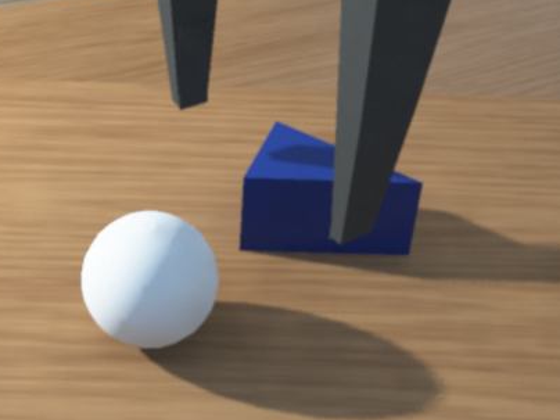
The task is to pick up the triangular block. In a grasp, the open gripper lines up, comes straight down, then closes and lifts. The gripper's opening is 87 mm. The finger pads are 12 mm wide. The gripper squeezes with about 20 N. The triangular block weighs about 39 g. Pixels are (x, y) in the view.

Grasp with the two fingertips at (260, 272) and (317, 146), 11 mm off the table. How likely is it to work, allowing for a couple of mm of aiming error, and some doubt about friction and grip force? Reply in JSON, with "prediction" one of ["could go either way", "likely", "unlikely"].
{"prediction": "likely"}
